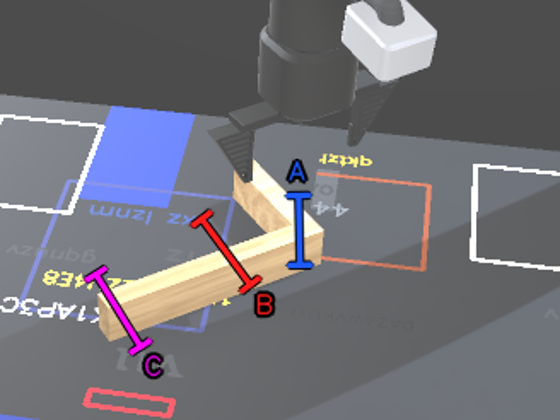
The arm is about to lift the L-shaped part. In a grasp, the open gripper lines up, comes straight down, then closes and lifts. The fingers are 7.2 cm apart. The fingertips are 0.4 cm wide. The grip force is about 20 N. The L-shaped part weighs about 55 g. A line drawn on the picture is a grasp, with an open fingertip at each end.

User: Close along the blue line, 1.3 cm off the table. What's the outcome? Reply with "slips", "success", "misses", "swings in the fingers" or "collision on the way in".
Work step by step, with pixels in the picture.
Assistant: Open fingertips: (300, 265) and (298, 195)
Way in: clear.
The fingers overlap it by 1.5 cm from their tips.
They meet a corner or a slope.
That's too steep for friction to hold.
Answer: slips
